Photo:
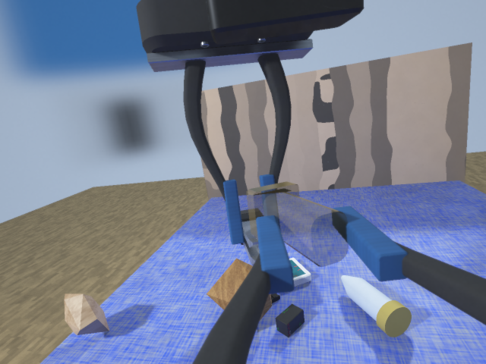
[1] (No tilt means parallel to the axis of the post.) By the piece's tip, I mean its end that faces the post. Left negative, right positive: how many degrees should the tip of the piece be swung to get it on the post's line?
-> 13.0°
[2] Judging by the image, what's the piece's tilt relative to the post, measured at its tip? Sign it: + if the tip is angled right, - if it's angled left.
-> -13.0°
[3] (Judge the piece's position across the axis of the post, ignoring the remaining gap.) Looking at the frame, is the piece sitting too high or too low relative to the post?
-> Too high
